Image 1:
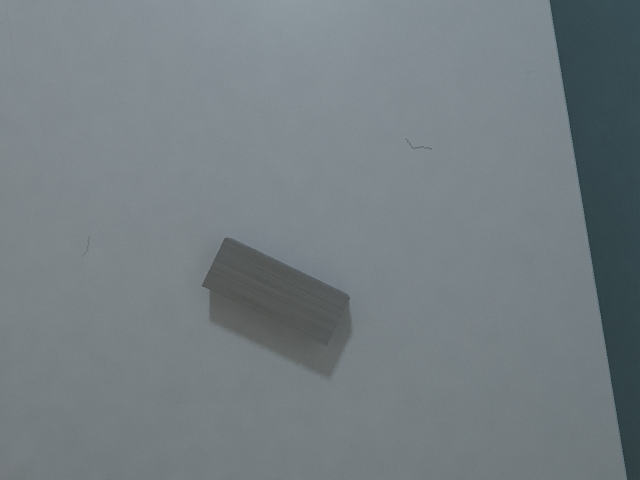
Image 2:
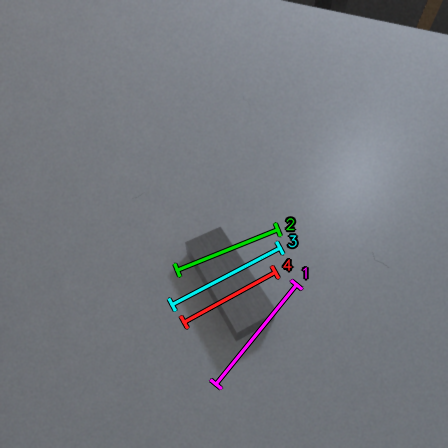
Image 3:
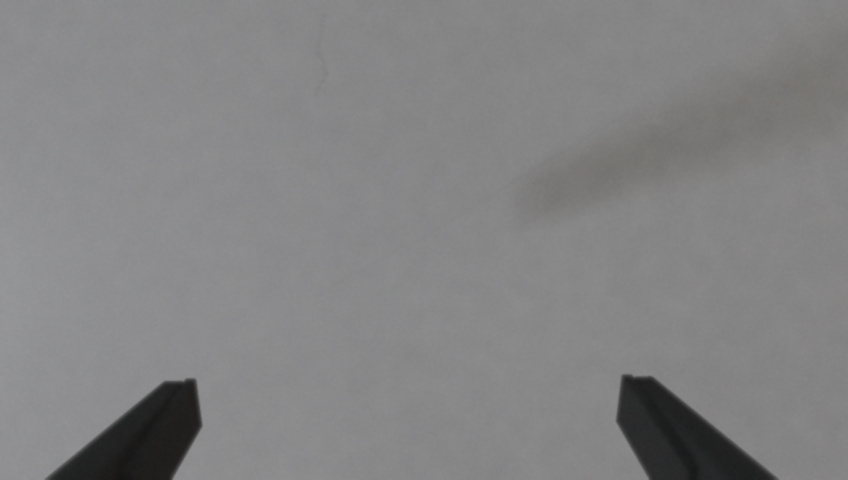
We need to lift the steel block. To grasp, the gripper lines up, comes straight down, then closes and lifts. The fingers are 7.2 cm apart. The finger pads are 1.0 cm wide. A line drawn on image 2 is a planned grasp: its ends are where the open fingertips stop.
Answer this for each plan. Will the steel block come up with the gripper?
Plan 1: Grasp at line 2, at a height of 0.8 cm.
Yes
